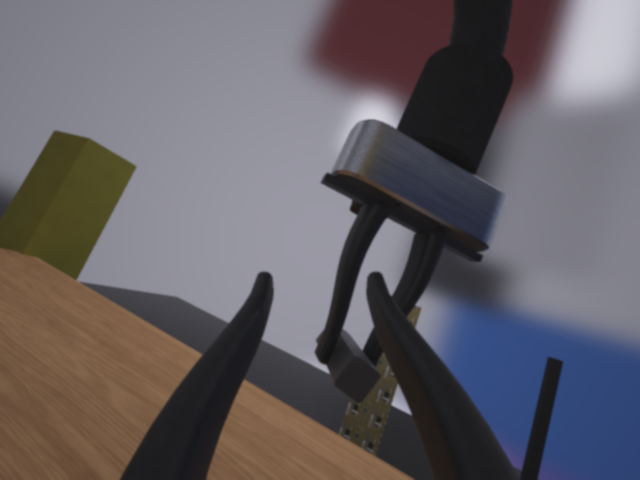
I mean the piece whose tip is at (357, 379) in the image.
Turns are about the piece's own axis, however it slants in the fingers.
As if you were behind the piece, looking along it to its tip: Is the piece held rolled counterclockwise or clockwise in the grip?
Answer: counterclockwise
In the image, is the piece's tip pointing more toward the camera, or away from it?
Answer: toward
